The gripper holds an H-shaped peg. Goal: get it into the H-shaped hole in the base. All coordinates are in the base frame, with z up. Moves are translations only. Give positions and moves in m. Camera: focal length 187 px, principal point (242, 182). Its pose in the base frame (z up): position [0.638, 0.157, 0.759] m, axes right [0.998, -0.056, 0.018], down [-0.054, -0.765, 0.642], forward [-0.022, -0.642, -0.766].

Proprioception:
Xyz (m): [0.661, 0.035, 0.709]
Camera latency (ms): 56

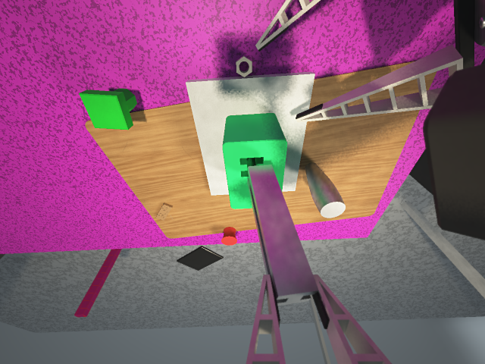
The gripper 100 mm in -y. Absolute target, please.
[0.661, -0.065, 0.709]
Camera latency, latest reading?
56 ms
